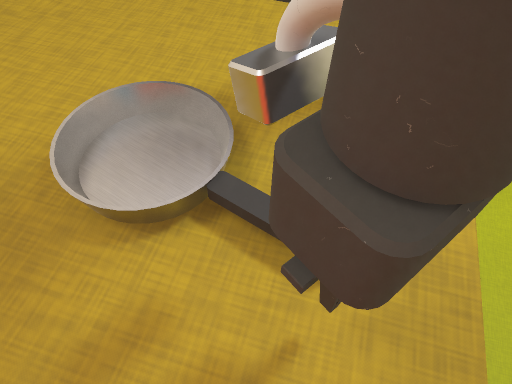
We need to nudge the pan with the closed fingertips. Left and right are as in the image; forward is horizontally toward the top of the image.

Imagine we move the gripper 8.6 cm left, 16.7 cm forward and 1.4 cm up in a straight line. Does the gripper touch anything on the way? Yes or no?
No
